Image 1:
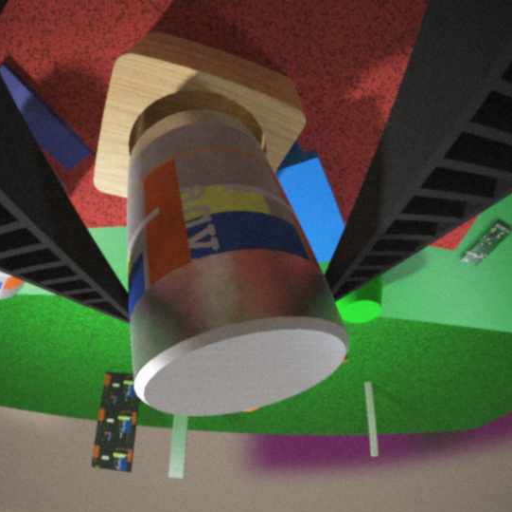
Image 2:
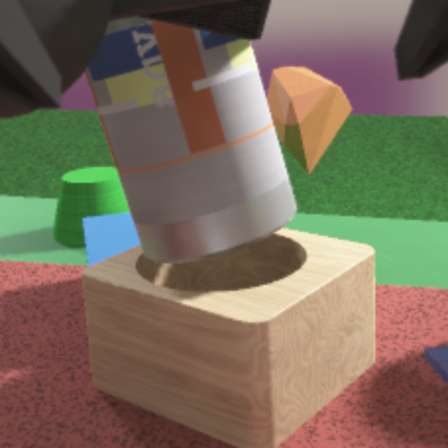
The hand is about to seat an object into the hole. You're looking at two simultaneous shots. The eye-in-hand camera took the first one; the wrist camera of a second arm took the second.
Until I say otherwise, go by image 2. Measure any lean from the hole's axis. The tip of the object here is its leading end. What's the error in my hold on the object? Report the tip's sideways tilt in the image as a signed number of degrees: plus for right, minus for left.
13°
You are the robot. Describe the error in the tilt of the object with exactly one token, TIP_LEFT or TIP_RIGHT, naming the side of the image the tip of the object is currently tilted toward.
TIP_RIGHT
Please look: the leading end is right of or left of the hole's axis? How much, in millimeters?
1 mm right
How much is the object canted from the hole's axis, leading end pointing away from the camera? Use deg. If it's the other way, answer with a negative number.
-5
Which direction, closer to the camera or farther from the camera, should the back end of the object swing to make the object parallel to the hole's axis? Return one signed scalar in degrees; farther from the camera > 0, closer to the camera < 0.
-5
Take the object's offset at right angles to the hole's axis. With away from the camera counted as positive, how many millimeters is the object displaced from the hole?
3 mm
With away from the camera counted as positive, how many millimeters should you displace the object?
-3 mm
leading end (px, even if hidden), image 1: [195, 167]
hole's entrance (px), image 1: [196, 152]
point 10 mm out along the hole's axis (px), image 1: [193, 163]
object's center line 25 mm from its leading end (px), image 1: [202, 198]
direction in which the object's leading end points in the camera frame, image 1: [-0.21, -0.87, 0.45]
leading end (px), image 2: [221, 233]
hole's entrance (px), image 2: [221, 257]
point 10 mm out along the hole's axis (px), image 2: [220, 233]
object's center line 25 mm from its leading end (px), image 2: [203, 174]
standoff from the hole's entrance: 9 mm
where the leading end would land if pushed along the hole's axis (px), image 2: [222, 254]
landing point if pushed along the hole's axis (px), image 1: [197, 157]
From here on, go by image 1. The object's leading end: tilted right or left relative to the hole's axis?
left
